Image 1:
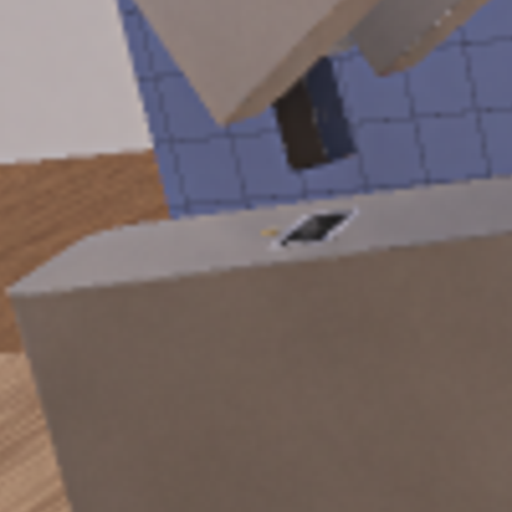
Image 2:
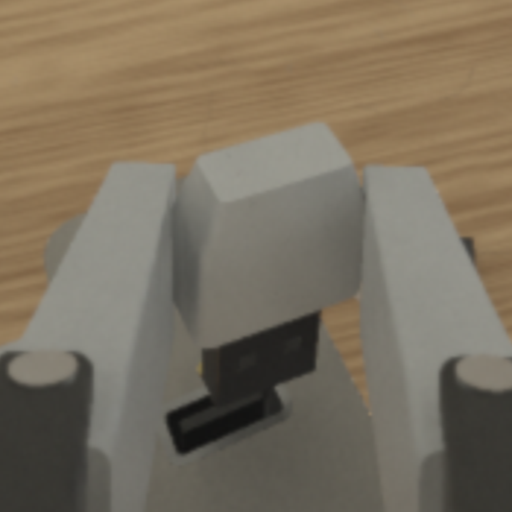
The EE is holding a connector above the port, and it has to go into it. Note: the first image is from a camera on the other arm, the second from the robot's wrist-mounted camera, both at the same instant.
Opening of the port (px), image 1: [316, 228]
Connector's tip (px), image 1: [324, 163]
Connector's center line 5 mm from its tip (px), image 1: [313, 121]
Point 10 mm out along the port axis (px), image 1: [296, 143]
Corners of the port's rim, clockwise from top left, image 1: [276, 246], [310, 216], [353, 210], [322, 240]
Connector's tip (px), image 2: [258, 374]
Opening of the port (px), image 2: [223, 412]
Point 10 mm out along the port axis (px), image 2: [220, 358]
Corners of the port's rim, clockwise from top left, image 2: [162, 414], [266, 369], [285, 410], [178, 458]
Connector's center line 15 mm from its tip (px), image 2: [266, 271]
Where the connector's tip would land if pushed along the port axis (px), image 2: [260, 409]
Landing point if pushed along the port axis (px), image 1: [337, 217]

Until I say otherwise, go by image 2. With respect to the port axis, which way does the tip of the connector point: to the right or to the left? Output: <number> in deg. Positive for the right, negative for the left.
-5.2

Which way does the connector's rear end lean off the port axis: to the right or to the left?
Right

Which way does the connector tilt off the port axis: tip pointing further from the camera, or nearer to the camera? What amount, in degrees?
7.1° nearer

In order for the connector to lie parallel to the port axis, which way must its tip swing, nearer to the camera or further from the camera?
Further

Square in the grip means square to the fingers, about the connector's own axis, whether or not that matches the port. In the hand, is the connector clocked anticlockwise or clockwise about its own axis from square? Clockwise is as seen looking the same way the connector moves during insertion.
Anticlockwise

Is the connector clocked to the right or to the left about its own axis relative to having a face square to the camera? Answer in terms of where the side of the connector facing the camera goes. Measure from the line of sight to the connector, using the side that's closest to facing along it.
Right
